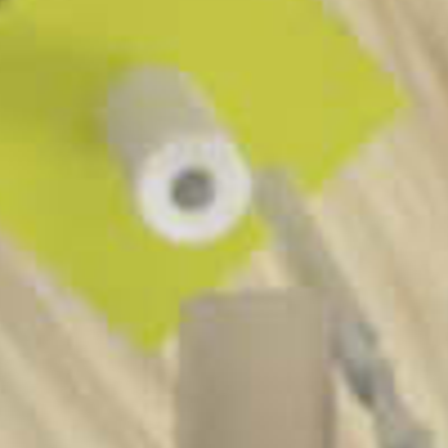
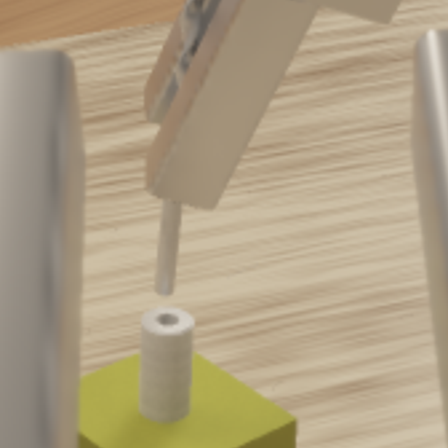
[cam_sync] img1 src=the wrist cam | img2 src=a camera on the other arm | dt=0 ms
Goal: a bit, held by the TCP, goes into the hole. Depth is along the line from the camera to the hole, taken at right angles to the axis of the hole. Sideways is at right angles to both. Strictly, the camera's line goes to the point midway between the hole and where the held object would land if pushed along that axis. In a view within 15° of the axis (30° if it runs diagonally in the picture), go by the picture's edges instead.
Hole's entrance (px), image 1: [192, 191]
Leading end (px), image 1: [269, 182]
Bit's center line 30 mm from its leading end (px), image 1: [376, 383]
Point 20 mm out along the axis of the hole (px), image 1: [253, 303]
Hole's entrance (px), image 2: [167, 319]
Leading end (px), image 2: [163, 292]
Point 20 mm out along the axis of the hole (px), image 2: [171, 209]
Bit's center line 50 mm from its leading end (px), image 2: [191, 9]
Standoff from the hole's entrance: 1.8 mm
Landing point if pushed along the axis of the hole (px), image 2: [163, 301]
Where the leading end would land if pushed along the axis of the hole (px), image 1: [263, 173]
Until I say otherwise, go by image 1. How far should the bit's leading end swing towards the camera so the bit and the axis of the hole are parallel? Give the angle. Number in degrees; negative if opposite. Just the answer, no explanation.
-2
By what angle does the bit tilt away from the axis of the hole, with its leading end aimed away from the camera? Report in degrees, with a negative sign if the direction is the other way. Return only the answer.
-2
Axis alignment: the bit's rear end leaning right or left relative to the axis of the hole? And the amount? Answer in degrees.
Left, 2 degrees
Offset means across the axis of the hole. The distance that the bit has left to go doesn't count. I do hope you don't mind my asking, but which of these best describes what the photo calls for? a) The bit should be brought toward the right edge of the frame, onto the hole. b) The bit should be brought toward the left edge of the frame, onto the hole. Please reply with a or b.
b
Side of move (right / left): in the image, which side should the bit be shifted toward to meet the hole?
Left
